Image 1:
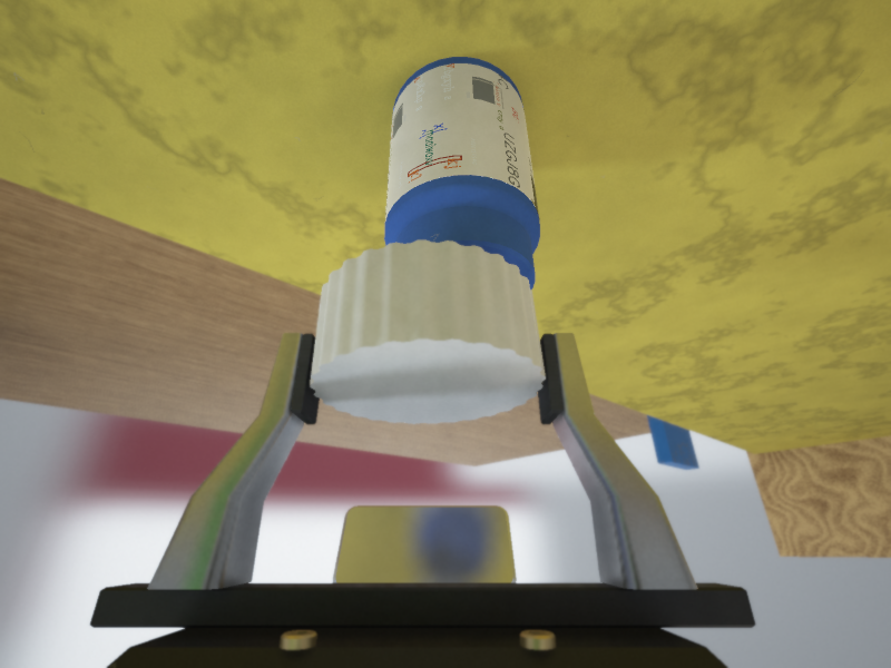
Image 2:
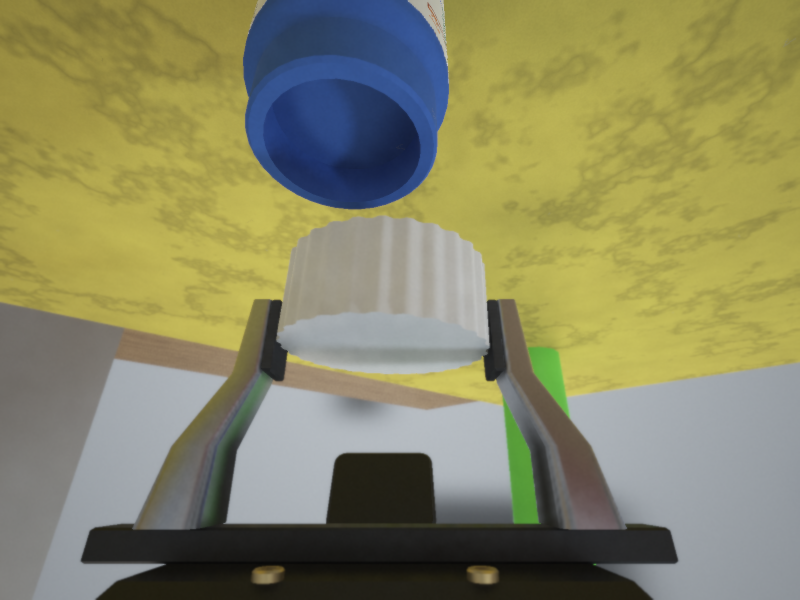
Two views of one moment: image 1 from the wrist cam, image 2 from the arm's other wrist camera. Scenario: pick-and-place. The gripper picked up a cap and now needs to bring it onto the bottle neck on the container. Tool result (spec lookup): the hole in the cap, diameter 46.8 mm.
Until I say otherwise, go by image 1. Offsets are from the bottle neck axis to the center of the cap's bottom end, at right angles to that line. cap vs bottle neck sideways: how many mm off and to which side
10.1 mm, left
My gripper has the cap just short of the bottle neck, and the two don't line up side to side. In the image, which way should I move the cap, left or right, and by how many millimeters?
Right, 10.1 mm
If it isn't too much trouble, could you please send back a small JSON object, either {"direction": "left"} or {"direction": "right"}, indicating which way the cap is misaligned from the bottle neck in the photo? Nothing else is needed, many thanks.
{"direction": "left"}
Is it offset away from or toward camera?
Toward
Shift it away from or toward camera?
Away
